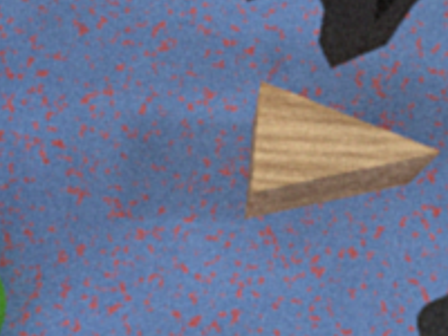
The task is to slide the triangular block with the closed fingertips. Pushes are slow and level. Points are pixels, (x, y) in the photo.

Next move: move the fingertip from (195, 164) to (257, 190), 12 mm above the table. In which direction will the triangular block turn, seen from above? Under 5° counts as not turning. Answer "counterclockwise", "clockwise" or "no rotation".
counterclockwise
